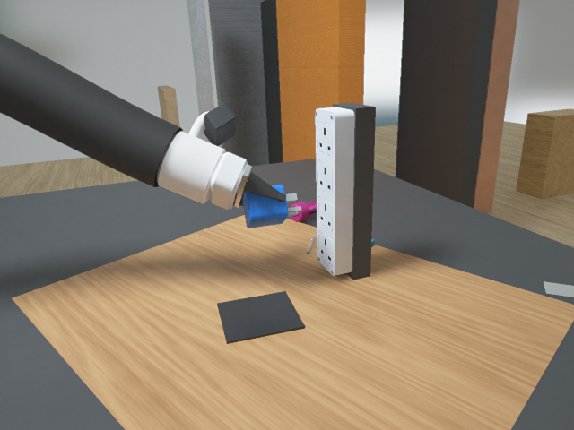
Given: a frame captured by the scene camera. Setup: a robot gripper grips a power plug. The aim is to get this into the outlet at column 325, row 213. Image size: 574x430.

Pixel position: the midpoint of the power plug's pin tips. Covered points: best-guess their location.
[297, 203]

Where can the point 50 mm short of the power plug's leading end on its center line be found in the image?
[255, 208]

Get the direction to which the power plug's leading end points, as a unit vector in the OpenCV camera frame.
[0.97, -0.12, 0.21]

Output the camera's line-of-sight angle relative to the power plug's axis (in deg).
76°

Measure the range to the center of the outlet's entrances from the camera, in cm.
51.8 cm

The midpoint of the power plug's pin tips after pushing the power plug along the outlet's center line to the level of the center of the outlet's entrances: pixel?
[324, 198]

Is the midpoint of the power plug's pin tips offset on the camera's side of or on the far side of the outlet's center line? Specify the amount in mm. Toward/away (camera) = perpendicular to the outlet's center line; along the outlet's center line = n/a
Hard to tell from this view: somewhere between 6.0 mm to the camera's side and 7.0 mm to the far side. I'd look again from closer, or from another side.

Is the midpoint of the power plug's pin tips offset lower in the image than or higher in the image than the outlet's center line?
higher

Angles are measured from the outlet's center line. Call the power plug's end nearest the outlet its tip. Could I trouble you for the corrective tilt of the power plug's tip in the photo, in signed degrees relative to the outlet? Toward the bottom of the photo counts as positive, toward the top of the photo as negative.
-2°

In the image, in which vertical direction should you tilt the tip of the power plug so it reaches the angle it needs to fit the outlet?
Up

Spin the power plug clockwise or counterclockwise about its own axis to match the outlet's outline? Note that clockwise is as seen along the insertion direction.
clockwise

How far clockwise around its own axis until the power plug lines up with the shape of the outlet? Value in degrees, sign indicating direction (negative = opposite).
+32

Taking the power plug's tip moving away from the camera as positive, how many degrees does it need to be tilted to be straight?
6°

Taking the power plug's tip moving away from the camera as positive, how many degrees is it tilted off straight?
-6°
